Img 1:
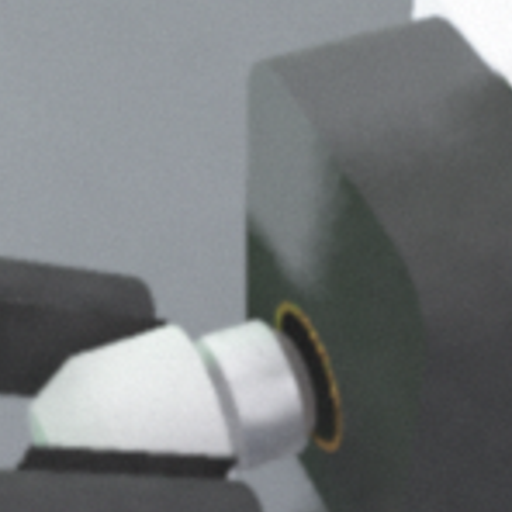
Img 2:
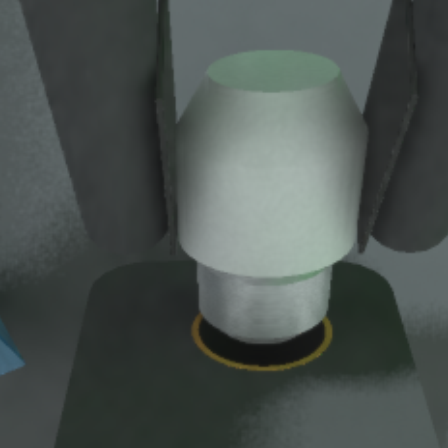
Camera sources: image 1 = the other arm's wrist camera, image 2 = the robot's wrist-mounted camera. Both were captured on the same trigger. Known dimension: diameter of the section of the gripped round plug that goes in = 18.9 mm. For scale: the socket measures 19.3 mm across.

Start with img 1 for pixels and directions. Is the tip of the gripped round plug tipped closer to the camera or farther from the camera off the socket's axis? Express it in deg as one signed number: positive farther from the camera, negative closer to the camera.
0
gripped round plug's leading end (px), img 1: [294, 380]
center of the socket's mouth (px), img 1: [307, 377]
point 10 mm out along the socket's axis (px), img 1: [240, 399]
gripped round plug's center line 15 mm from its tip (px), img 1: [192, 415]
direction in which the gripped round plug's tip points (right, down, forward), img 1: [0.91, -0.30, 0.28]
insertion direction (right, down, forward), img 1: [0.91, -0.29, 0.28]
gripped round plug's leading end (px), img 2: [262, 318]
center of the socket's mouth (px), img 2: [261, 329]
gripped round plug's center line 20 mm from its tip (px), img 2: [267, 190]
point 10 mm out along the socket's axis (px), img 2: [264, 270]
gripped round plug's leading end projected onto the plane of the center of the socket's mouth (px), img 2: [261, 329]
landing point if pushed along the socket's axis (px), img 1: [307, 376]
